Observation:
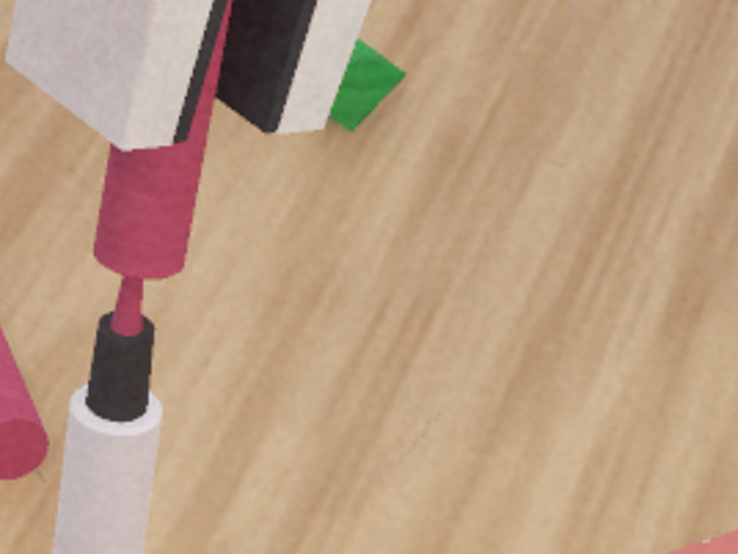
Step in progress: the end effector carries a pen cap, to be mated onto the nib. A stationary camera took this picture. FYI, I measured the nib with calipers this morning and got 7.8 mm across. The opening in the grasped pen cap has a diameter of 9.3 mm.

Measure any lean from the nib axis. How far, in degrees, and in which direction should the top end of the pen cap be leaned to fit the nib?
2° to the left
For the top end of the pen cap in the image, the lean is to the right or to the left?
right
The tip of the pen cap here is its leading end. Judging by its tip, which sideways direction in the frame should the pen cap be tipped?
Right
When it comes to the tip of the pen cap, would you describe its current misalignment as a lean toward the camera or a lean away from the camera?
Toward
